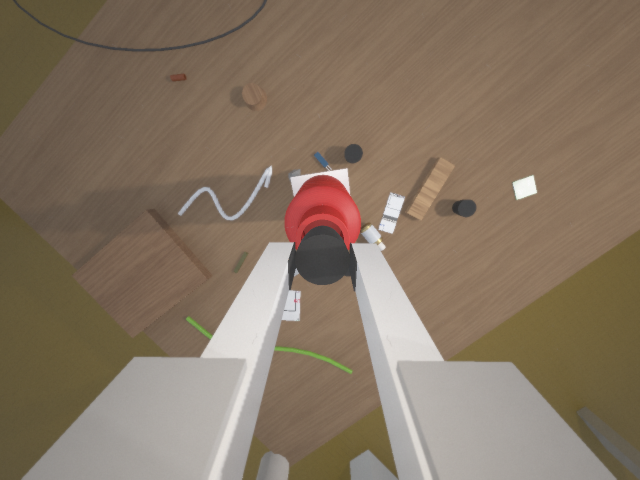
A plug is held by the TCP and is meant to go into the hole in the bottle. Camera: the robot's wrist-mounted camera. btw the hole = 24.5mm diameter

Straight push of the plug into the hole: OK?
Yes. It's lined up and straight, so push it straight in.
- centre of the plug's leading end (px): (322, 243)
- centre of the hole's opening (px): (322, 240)
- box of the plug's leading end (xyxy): [303, 225, 341, 260]
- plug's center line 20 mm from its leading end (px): (322, 258)
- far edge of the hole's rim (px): (322, 259)
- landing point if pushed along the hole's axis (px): (322, 240)
